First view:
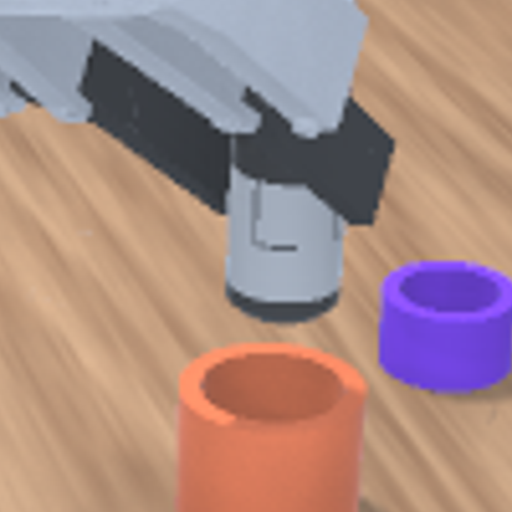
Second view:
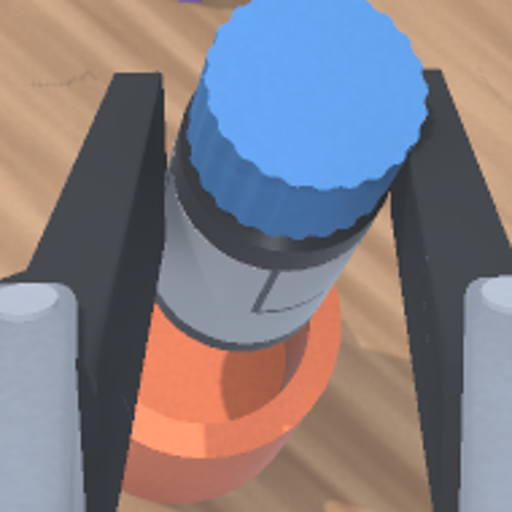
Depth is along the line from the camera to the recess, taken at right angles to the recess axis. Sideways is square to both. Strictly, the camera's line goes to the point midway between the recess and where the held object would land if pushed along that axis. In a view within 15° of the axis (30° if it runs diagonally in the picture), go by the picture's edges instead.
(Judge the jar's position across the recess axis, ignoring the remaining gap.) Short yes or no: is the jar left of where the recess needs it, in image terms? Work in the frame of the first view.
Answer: No
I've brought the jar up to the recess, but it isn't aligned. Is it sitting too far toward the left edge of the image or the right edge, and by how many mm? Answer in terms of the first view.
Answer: The right edge, 1 mm
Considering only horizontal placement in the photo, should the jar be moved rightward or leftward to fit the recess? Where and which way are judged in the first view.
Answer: It should be moved leftward.
